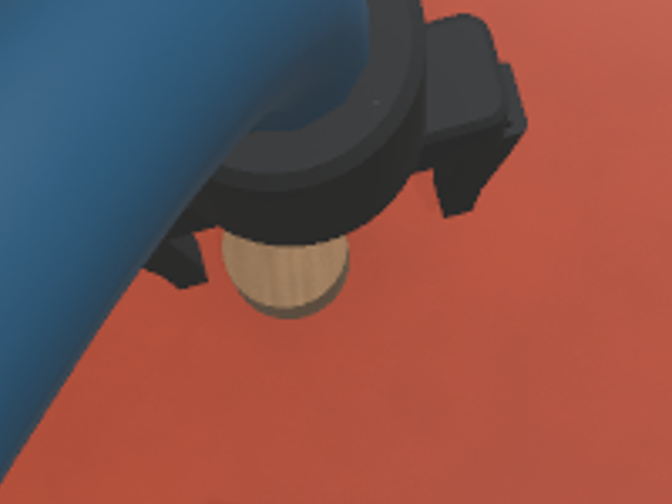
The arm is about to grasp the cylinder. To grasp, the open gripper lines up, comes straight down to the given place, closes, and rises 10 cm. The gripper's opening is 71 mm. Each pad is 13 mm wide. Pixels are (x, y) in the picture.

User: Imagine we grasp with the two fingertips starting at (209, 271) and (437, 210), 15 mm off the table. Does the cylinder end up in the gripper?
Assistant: Yes.
